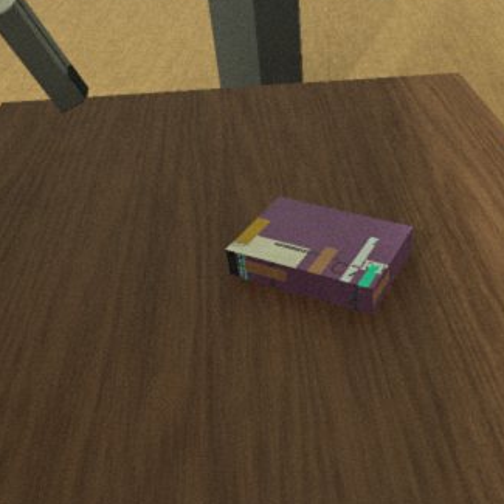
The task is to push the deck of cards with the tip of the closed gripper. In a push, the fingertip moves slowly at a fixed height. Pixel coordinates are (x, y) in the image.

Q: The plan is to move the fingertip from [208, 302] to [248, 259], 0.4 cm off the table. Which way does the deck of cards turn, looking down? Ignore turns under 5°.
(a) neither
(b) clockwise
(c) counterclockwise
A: b
